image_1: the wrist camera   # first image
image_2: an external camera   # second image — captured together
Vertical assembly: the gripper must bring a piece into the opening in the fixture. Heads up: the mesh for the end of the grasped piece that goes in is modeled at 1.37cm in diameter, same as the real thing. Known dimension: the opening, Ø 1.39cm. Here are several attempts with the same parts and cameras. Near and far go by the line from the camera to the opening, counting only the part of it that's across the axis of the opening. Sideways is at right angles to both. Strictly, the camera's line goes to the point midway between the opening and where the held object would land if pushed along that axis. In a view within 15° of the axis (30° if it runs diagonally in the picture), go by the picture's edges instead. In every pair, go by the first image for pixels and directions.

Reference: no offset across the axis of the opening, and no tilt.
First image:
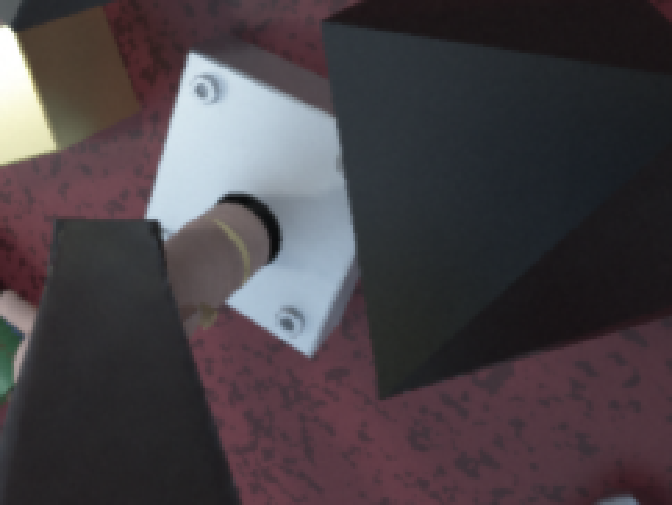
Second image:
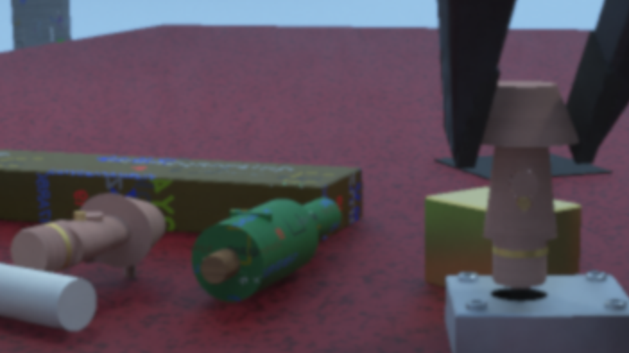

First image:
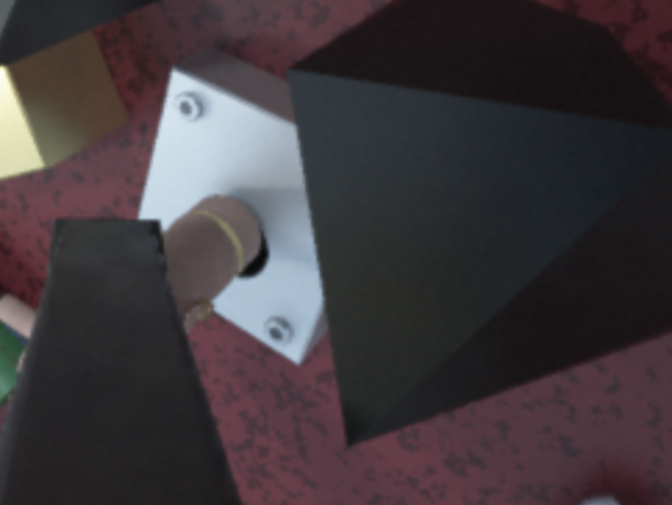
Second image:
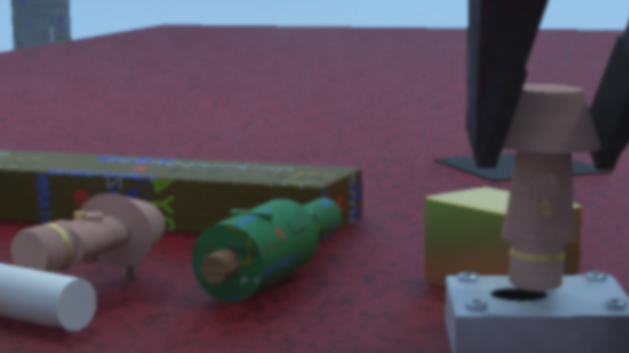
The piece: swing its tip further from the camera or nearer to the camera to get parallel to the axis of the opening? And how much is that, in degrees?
3° nearer

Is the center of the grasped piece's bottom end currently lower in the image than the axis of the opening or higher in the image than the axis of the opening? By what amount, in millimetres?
3 mm higher

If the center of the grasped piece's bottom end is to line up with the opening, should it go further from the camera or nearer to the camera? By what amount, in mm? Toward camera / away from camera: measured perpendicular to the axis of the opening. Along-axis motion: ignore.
4 mm further

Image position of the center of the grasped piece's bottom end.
(226, 228)

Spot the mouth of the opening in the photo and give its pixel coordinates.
(232, 242)

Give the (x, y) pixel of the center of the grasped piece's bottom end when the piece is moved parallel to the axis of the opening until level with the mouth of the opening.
(233, 222)
